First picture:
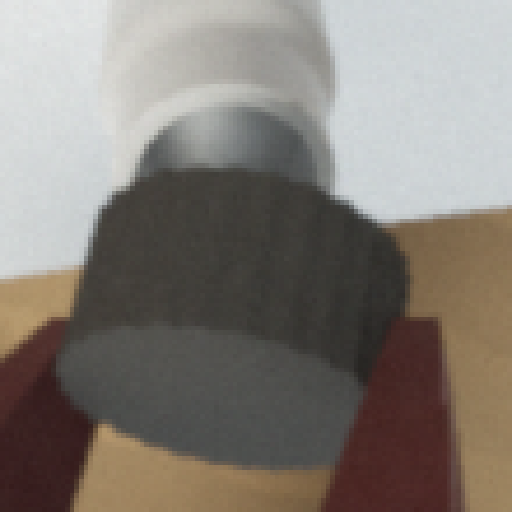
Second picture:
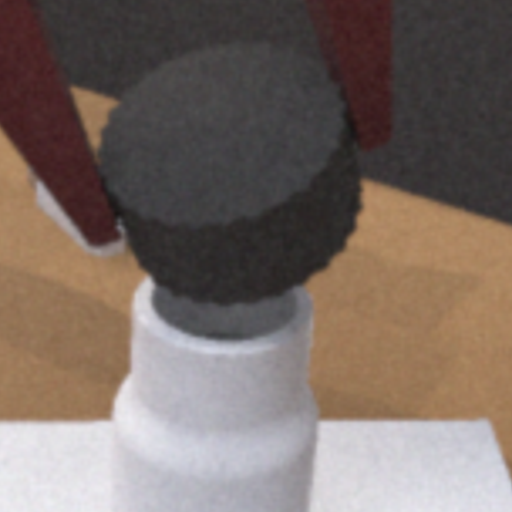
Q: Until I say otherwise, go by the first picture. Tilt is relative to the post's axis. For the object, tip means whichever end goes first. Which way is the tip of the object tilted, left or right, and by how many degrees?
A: Right, 16 degrees
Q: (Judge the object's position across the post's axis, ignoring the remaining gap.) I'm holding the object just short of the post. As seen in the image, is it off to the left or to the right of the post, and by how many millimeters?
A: To the right, 1.8 mm
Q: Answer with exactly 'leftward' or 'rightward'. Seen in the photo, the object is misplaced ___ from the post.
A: rightward
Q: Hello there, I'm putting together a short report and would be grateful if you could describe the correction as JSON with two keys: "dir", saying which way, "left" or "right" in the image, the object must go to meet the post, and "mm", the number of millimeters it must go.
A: {"dir": "left", "mm": 1.8}
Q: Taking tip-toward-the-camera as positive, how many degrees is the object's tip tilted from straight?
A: 20 degrees
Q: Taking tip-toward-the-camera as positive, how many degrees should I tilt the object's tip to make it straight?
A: -20 degrees
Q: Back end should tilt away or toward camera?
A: toward
